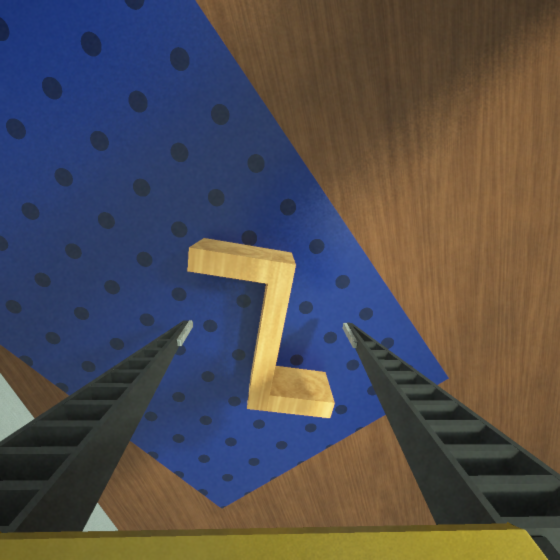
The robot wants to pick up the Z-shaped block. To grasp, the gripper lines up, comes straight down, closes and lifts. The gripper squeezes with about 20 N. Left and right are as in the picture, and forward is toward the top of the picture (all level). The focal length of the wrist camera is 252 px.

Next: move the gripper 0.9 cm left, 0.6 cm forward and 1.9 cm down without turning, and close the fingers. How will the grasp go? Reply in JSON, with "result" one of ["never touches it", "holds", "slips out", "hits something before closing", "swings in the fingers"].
{"result": "holds"}

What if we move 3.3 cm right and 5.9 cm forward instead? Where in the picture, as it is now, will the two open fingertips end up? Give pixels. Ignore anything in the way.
(242, 226) and (409, 231)

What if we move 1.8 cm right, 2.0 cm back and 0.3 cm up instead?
(222, 353) and (368, 354)

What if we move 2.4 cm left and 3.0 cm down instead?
(171, 304) and (299, 306)

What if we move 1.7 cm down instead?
(200, 311) and (336, 313)
